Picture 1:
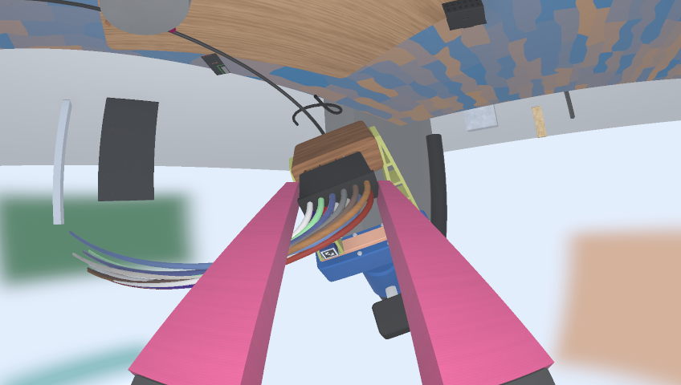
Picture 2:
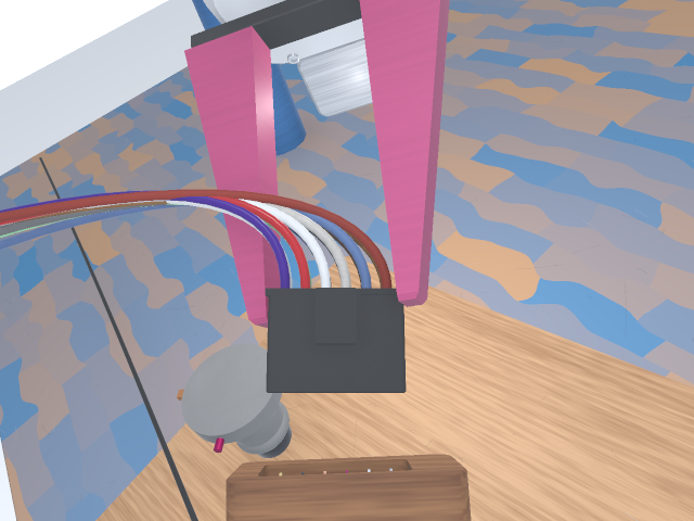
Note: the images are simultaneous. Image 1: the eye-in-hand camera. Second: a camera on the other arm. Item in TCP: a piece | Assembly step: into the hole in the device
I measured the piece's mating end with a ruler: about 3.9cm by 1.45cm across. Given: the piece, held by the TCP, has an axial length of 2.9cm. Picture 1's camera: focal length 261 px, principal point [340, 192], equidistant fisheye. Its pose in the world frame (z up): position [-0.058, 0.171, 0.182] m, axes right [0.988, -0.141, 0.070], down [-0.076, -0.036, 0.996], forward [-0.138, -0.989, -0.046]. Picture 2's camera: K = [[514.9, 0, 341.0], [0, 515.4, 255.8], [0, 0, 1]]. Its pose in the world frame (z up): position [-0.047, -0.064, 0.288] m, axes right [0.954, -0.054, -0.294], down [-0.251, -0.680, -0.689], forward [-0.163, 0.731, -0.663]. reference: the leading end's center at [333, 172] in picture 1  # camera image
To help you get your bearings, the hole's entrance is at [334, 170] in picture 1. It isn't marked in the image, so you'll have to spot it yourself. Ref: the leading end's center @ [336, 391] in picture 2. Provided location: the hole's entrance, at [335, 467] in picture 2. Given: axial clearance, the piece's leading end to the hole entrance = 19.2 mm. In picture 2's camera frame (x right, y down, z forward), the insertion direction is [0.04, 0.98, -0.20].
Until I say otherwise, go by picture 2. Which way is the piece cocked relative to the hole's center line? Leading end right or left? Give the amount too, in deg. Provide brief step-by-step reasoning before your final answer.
Leading end at [336, 391]
20 mm back along its center line: [336, 321]
If it were straight, that would be at [333, 321]
The difference has a component of 2.6 px right
At about 3.37 px/mm, that's 2.6 / 3.37 = 0.8 mm
Its rear end leans asin(0.8 / 20) = 2° that way, so its leading end points left
Final answer: 2 degrees left
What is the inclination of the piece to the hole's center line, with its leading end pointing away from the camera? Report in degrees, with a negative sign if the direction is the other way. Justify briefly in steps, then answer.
If it were straight, the piece would be seen about 87° from end-on
It's seen about 86° from end-on
Its rear end leans 87 - 86 = 1° closer to the camera, so its leading end points farther from the camera
Final answer: 1
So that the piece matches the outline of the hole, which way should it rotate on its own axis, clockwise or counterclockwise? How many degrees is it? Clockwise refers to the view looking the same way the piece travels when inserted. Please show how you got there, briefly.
Across its leading end, its midline runs from [269, 391] to [403, 391]
Matched to the hole, that would run from [268, 391] to [403, 391]
So it's rolled about 1° clockwise
Final answer: 1 degree counterclockwise
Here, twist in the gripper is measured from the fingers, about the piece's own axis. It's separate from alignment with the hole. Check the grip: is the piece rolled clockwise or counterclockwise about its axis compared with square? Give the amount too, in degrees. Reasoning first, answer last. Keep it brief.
Across its leading end, its midline runs from [269, 391] to [403, 391]
Square in the fingers, that would run from [275, 389] to [402, 392]
So it's rolled about 19° counterclockwise
Final answer: 19 degrees counterclockwise
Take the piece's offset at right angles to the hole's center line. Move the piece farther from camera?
No
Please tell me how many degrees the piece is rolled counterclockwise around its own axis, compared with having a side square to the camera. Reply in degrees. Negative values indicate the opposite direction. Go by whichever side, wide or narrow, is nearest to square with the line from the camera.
-1
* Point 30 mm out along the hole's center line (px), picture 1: [338, 192]
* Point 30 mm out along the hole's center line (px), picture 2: [331, 353]
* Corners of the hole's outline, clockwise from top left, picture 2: [265, 464], [406, 458], [413, 470], [256, 476]
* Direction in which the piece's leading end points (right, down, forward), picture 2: [0.00, 0.98, -0.19]
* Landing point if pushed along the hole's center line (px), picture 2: [338, 461]
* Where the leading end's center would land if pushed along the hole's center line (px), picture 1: [331, 159]
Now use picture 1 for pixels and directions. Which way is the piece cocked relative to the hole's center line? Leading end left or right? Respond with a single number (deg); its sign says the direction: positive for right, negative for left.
-2
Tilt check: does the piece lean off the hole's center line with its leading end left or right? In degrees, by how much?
2 degrees left
